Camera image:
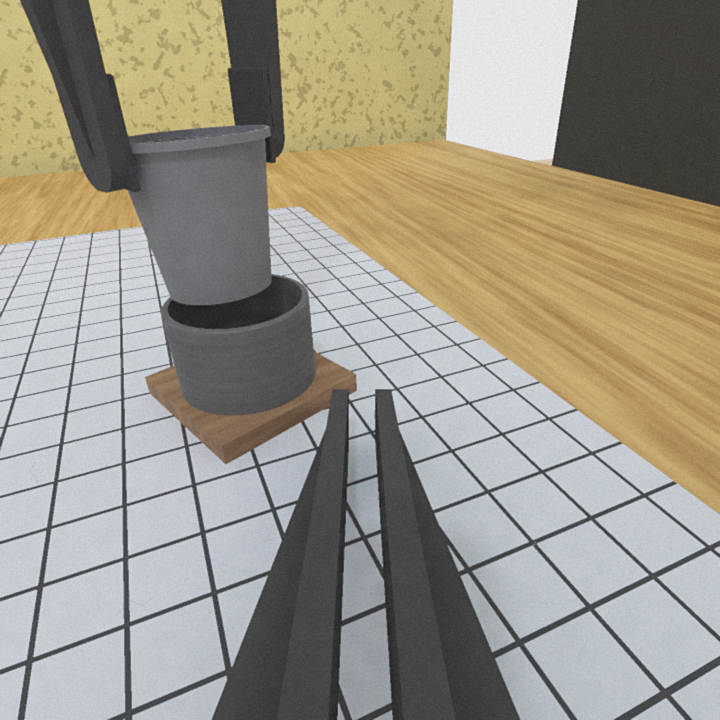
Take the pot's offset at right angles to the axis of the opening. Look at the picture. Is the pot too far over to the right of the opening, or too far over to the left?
left
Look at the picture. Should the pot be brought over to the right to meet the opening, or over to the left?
right
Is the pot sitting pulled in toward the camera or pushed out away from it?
Pushed out away from the camera, 8 mm.
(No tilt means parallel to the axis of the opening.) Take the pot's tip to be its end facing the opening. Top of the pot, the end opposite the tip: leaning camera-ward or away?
Away
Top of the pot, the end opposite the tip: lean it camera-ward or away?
Camera-ward
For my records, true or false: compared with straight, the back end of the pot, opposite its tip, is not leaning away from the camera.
False
